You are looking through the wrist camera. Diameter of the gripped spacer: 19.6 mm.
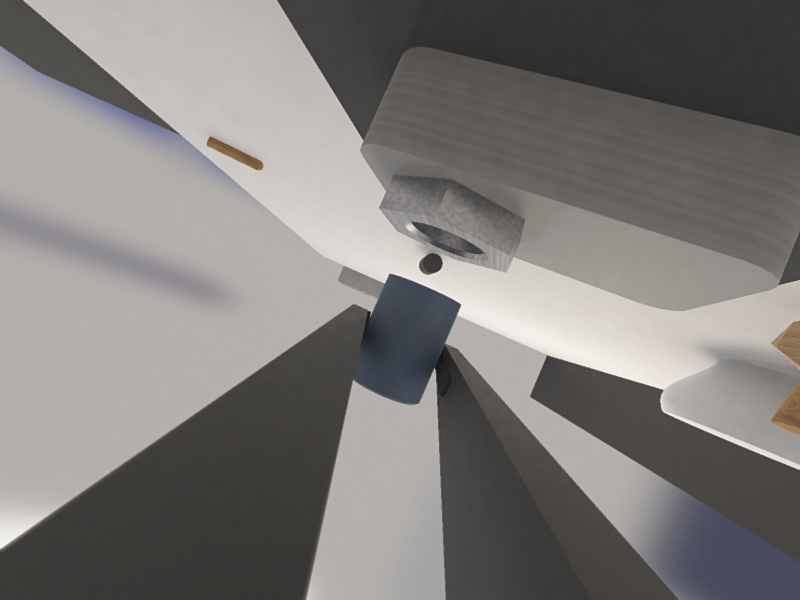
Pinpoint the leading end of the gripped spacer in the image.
(425, 289)

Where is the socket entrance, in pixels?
(445, 242)

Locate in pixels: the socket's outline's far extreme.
(442, 248)

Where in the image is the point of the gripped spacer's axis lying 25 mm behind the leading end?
(384, 382)

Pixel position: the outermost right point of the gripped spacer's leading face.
(461, 305)

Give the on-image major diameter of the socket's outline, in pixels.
79 px

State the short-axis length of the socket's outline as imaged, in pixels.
17 px

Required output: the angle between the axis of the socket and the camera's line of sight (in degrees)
78°

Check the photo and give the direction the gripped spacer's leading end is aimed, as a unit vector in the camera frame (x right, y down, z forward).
[0.40, -0.92, 0.04]

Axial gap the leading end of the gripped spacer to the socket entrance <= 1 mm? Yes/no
no

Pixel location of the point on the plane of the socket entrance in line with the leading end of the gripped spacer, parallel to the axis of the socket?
(445, 241)
